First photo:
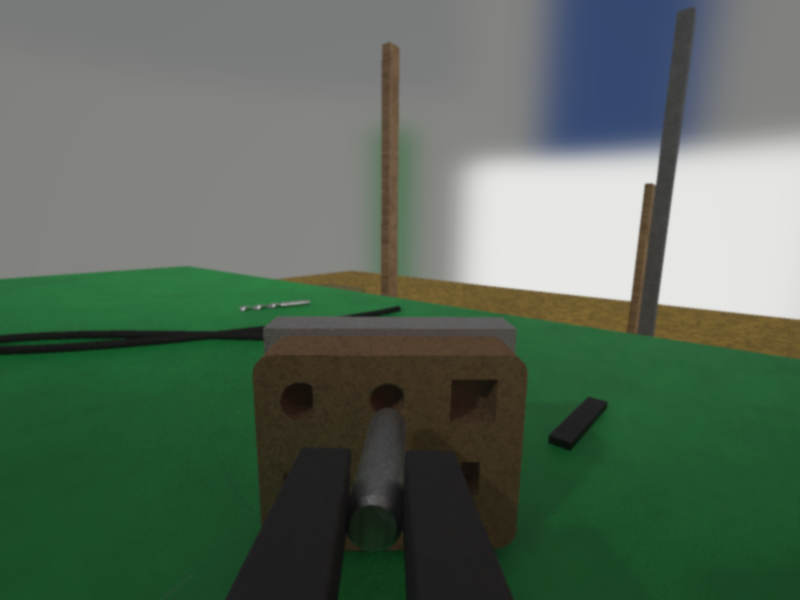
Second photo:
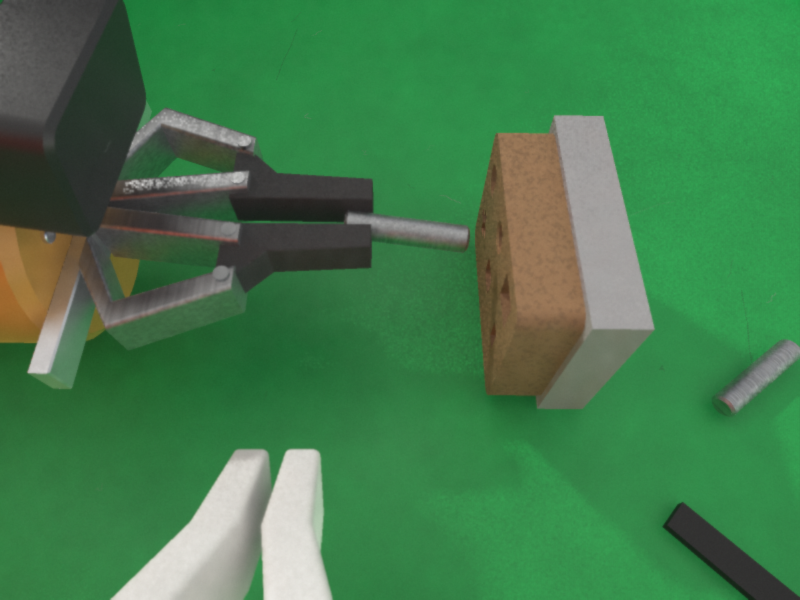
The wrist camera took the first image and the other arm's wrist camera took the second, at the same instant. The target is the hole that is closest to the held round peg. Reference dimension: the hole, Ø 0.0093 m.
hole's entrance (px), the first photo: (388, 401)
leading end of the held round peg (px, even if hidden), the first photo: (388, 424)
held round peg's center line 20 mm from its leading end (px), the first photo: (382, 462)
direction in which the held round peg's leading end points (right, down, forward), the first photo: [0.03, -0.07, 1.00]
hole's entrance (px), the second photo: (499, 237)
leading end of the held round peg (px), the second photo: (467, 239)
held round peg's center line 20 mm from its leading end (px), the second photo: (406, 231)
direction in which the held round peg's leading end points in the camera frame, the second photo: [0.99, 0.12, 0.07]
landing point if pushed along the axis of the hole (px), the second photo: (498, 239)
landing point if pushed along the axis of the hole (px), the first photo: (388, 406)

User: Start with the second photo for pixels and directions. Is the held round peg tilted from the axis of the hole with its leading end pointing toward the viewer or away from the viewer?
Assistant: away

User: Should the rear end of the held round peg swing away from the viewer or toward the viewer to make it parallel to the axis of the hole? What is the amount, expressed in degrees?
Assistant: away, 3.1°

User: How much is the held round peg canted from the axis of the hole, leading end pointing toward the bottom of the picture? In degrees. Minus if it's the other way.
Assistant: 6.5

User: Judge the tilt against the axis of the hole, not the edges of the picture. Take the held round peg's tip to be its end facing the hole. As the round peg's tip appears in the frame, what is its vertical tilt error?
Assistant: Tip tilted down

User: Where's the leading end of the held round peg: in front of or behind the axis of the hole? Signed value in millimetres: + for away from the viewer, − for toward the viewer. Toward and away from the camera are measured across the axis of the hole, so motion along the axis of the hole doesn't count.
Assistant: 1.0

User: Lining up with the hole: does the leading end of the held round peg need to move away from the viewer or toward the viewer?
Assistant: toward

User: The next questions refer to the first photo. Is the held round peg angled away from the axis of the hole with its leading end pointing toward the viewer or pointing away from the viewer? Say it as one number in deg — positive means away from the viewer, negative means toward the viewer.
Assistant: 6.4

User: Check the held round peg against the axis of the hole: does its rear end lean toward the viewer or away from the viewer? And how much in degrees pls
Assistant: toward, 6.4°
